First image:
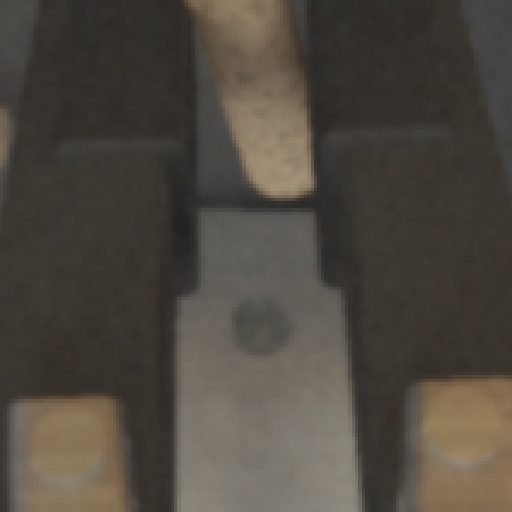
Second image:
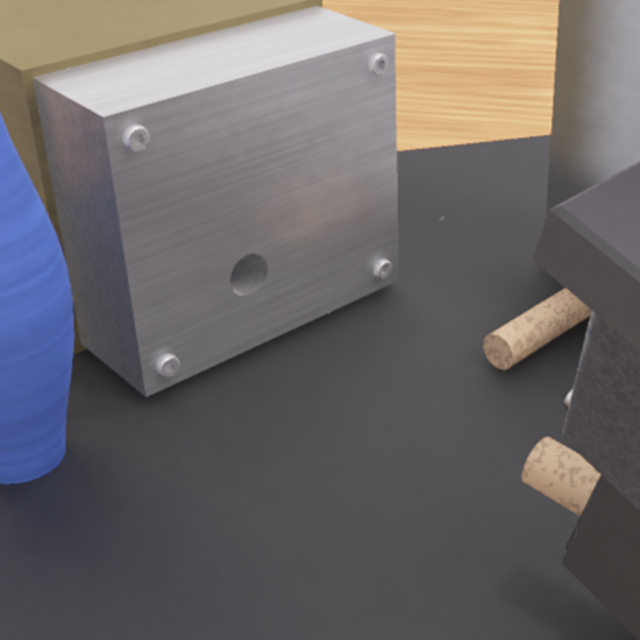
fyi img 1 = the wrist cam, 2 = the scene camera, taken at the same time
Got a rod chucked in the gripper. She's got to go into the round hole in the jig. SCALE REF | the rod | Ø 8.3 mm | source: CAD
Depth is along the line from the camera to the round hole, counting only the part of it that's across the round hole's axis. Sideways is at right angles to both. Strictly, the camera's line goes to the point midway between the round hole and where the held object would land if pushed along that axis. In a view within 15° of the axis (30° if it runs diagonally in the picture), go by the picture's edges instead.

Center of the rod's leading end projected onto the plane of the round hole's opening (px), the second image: (237, 271)
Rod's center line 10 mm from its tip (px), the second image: (589, 490)
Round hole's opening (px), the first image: (262, 325)

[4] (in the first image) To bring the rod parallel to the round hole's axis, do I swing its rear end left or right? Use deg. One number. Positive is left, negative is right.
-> -8

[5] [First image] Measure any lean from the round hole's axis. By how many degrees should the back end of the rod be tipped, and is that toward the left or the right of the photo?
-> 8°, toward the right.
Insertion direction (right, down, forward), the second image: [-0.69, -0.37, 0.63]
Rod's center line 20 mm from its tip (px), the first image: (257, 62)
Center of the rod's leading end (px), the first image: (286, 157)

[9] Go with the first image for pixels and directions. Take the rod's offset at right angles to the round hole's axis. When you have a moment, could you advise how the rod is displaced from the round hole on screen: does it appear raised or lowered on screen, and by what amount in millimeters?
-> Lowered, 2.0 mm

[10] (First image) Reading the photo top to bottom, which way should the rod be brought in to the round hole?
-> Toward the top
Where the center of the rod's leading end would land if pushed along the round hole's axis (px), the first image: (279, 338)
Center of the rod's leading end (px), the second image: (537, 460)
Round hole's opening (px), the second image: (249, 274)
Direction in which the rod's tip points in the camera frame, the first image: [0.14, 0.52, 0.85]
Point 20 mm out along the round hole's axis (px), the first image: (261, 294)

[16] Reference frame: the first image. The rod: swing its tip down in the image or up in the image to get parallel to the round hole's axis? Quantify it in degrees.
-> 6° up

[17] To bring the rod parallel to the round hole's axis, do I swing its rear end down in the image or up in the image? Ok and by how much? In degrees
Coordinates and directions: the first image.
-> 6° down
